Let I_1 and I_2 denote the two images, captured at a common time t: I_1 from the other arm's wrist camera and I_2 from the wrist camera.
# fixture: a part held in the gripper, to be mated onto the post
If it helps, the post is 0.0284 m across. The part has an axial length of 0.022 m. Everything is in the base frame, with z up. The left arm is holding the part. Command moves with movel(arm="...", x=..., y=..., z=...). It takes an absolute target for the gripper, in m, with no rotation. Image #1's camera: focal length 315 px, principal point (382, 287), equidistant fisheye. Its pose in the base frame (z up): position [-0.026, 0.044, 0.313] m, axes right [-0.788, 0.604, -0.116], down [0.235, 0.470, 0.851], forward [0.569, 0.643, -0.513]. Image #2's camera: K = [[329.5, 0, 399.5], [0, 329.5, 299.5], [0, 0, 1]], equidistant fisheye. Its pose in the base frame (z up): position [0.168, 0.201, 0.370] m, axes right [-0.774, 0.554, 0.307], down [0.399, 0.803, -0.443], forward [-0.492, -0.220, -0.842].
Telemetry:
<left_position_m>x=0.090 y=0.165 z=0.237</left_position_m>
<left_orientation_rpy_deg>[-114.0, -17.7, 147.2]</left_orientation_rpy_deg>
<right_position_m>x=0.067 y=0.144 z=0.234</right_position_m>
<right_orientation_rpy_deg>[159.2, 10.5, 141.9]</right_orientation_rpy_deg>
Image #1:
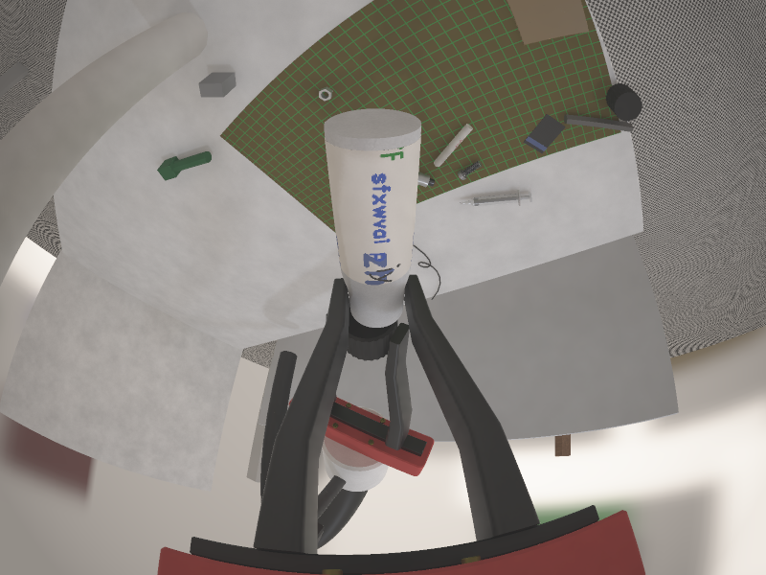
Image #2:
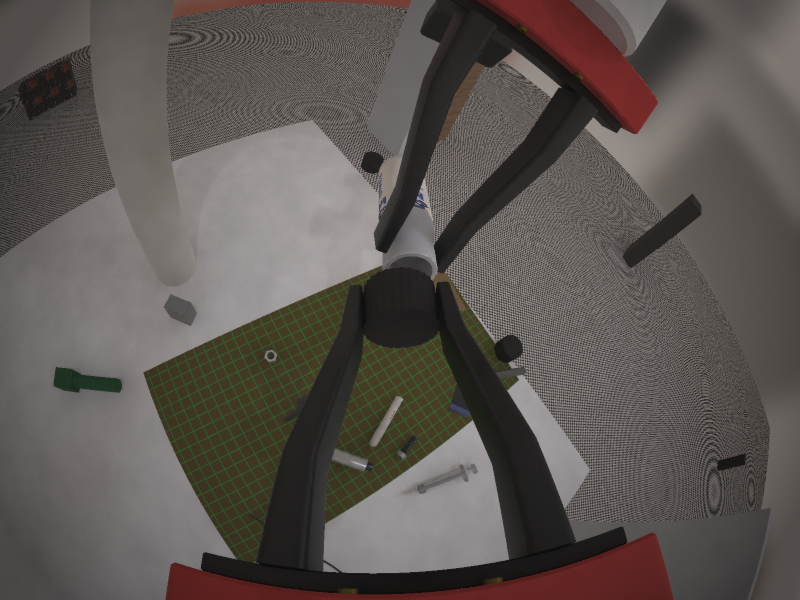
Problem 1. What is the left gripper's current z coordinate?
0.237
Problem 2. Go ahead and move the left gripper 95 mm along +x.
movel(arm="left", x=0.185, y=0.165, z=0.237)
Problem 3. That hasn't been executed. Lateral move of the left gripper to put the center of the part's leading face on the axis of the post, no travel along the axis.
movel(arm="left", x=0.085, y=0.168, z=0.239)
